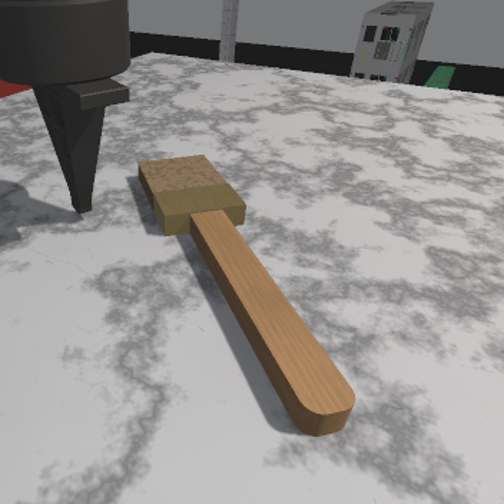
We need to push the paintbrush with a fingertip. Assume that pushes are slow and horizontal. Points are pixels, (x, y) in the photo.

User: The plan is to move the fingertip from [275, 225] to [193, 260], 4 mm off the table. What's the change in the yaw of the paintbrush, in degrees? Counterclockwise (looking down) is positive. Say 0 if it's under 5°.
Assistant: -20
